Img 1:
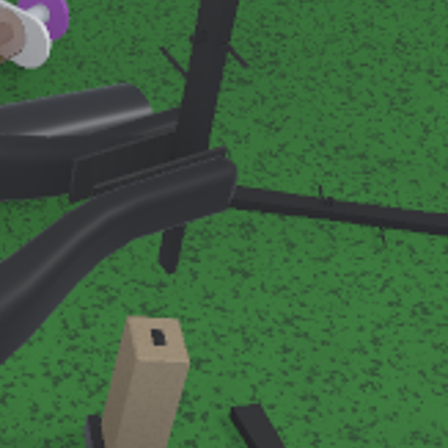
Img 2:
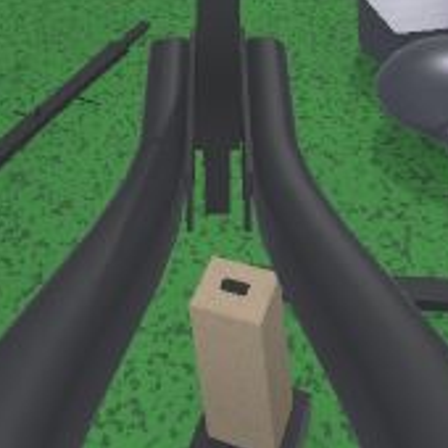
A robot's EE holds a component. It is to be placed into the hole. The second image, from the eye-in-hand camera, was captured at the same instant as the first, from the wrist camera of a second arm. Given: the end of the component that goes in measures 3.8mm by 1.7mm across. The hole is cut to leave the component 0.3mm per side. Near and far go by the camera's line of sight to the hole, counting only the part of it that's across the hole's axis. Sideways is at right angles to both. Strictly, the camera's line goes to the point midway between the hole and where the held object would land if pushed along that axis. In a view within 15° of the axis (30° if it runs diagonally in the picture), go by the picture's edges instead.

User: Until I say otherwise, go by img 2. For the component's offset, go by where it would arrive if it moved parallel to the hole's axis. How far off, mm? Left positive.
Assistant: 1.2 mm
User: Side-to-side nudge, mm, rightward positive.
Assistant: 1.2 mm
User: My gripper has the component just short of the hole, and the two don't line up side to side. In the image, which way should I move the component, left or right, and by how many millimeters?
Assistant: Right, 1.2 mm
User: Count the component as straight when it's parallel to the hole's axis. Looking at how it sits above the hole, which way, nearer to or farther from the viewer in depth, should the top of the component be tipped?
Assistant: Away from the viewer
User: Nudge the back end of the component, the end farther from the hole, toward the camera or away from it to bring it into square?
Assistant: Away from it
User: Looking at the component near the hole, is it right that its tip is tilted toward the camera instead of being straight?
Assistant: No
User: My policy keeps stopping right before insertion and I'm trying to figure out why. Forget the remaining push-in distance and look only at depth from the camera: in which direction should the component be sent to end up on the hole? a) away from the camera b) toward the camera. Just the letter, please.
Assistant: a
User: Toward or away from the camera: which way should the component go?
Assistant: Away from the camera
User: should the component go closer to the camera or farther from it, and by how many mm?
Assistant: farther from the camera, 1.1 mm
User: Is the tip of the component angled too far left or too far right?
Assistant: Too far left
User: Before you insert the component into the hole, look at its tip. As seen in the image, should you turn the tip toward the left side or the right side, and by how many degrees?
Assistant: The right side, 5 degrees
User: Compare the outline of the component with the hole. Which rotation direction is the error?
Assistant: Counterclockwise
